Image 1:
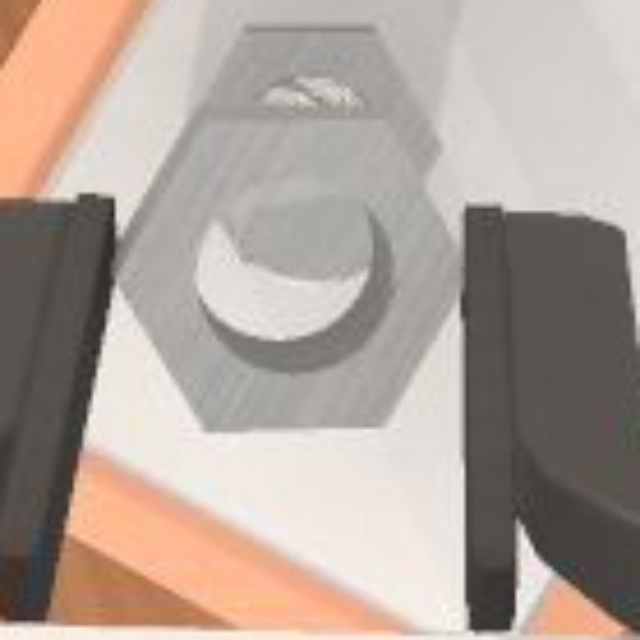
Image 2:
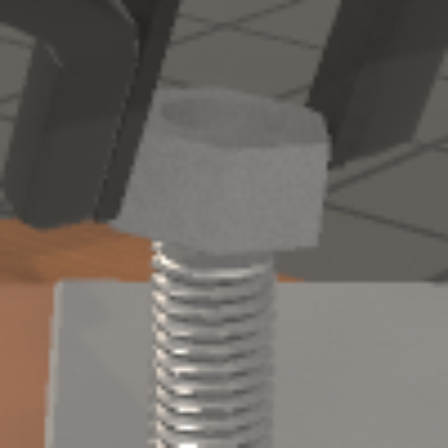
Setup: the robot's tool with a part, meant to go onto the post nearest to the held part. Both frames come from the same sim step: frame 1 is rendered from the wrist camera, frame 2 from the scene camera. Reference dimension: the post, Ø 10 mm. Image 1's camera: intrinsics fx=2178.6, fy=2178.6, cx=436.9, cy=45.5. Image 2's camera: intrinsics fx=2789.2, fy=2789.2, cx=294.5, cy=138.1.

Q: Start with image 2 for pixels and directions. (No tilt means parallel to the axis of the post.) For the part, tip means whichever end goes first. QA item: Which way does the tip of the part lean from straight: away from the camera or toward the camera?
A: The tip leans 3° toward the camera.
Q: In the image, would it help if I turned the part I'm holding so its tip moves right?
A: Yes
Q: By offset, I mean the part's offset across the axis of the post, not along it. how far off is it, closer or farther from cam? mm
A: closer, 2.6 mm
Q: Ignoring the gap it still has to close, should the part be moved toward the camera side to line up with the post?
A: No
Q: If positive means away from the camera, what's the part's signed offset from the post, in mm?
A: -2.6 mm
